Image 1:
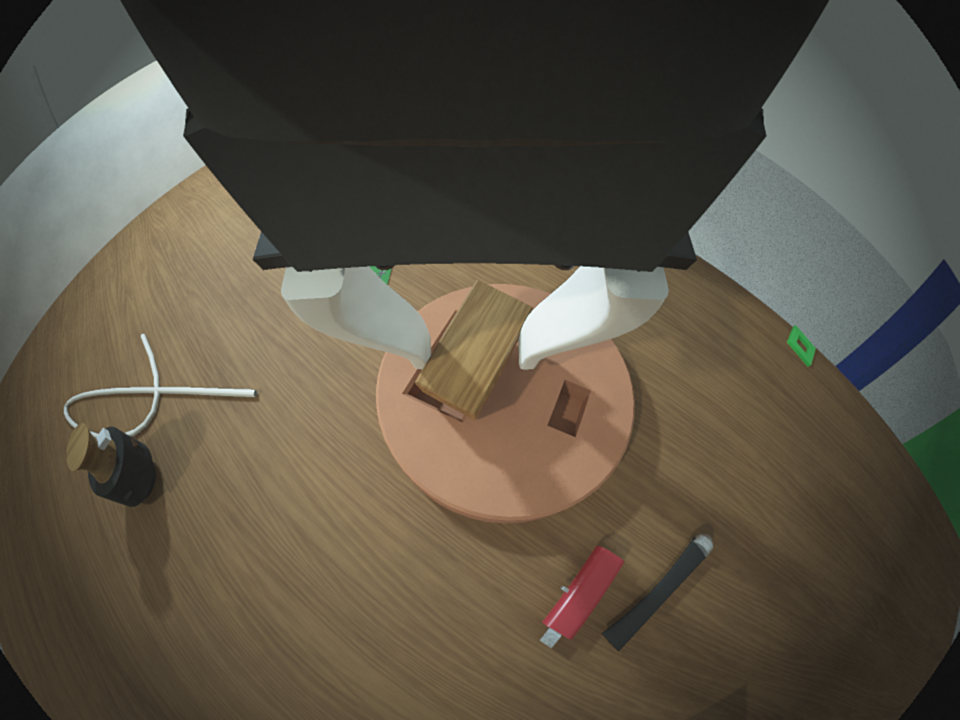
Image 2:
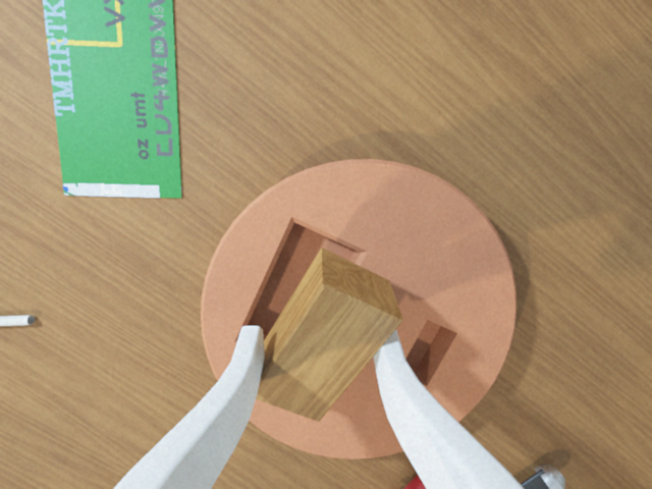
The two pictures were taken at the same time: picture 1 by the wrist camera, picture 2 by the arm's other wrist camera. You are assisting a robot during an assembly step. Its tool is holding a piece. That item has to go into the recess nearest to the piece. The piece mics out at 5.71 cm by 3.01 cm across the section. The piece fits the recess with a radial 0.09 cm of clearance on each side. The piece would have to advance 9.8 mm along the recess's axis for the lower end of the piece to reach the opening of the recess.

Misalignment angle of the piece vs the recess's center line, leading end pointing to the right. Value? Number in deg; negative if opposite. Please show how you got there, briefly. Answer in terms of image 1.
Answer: Leading end at [475, 358]
20 mm back along its center line: [476, 346]
If it were straight, that would be at [477, 335]
The difference has a component of 1.1 px to the left
At about 2.16 px/mm, that's 1.1 / 2.16 = 0.5 mm
Its rear end leans asin(0.5 / 20) = 1° that way, so its leading end points to the right
Final answer: 1
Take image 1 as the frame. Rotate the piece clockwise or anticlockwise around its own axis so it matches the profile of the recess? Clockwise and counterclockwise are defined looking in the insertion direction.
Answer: Anticlockwise
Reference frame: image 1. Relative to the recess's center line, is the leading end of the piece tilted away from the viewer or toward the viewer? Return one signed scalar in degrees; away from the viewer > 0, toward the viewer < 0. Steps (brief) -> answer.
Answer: If it were straight, the piece would be seen about 31° from end-on
It's seen about 15° from end-on
Its rear end leans 31 - 15 = 16° toward the viewer, so its leading end points away from the viewer
Final answer: 16
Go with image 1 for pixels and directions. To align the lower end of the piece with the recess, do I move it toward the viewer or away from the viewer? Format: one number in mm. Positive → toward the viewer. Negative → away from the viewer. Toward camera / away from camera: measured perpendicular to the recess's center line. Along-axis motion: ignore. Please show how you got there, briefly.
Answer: Image 1: leading end at [475, 358], recess at [459, 360]
Image 2: leading end at [320, 315], recess at [299, 297]
Let g be the gap along the axis, d the offset away from image 1's camera, and s the offset to the right in image 1
s ≈ 8.9 mm
In image 1 it looks 1.1 mm out along the axis: 0.51 g + 0.86 d - 0.04 s = 1.1
In image 2 it looks 6.5 mm out along the axis: 0.33 g - 0.94 d - 0.08 s = 6.5
Solving: g = 9.9 mm, d = -4.2 mm
Final answer: -4.2
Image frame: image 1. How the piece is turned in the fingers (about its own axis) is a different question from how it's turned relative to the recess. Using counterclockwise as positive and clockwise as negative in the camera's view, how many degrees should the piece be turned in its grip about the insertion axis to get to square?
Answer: +29°
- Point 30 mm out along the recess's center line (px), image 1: [458, 328]
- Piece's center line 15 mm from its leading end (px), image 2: [320, 340]
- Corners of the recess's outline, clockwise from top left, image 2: [294, 222], [361, 253], [304, 367], [240, 340]
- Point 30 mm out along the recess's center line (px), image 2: [297, 326]
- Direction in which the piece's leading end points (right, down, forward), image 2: [0.00, -0.45, 0.89]
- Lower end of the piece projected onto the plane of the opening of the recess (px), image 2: [319, 306]
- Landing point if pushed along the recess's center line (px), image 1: [475, 367]
